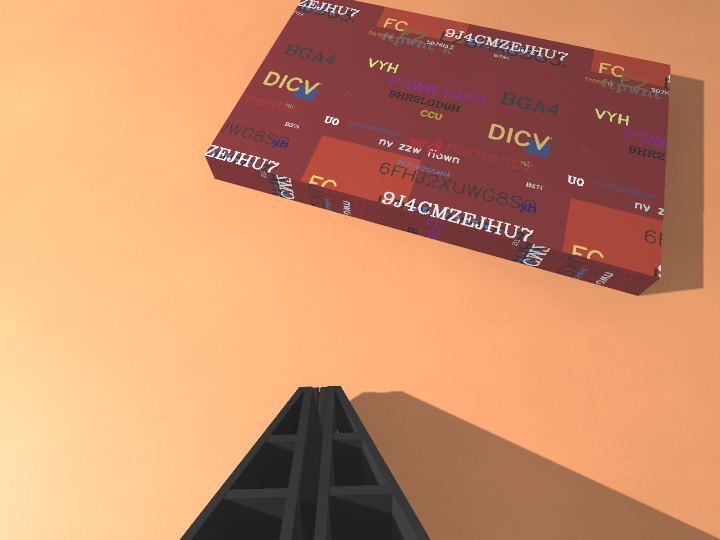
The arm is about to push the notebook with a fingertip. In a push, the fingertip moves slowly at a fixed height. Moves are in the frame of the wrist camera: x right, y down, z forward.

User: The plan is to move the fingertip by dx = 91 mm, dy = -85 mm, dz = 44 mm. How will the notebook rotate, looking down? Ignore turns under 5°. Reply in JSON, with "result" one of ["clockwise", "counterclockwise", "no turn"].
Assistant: {"result": "counterclockwise"}
